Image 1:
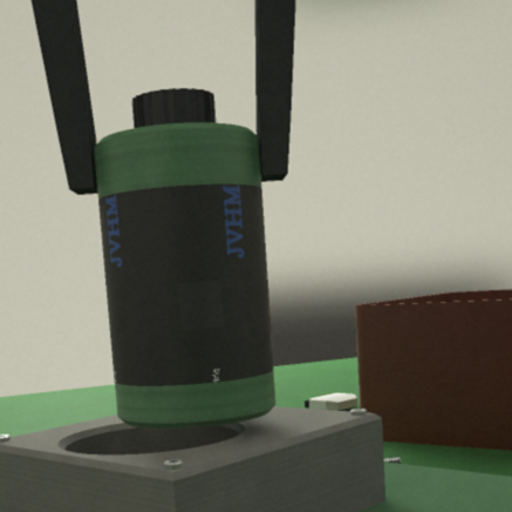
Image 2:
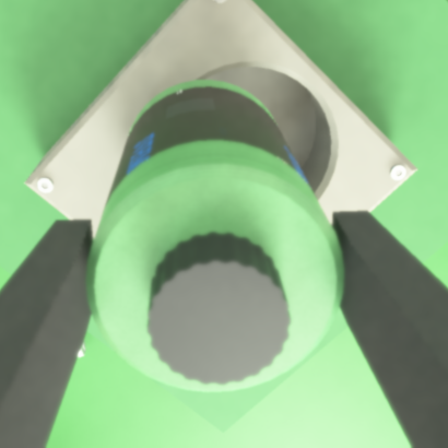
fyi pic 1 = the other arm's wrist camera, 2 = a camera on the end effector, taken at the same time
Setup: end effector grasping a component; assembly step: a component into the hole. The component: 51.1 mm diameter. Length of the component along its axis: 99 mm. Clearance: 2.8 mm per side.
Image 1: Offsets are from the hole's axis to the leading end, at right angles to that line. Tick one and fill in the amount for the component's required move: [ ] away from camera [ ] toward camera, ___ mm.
Away from camera, 2 mm
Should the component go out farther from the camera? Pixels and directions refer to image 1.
Yes
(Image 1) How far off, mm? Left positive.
-15 mm
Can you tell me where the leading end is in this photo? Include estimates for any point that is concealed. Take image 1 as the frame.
(197, 414)
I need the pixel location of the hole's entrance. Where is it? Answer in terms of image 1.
(152, 434)
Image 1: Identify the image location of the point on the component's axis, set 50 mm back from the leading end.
(185, 258)
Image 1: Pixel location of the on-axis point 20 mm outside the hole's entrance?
(147, 373)
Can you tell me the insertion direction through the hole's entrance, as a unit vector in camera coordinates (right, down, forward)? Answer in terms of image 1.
[0.07, 0.99, 0.12]
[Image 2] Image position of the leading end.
(204, 156)
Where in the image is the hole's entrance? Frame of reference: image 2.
(248, 152)
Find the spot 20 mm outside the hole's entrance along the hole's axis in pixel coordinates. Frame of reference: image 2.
(254, 171)
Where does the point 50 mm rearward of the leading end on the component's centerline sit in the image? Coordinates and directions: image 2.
(209, 216)
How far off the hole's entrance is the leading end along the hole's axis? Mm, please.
5 mm
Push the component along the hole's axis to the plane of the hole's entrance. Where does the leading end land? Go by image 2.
(204, 151)
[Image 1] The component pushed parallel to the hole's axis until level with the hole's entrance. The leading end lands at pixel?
(198, 431)
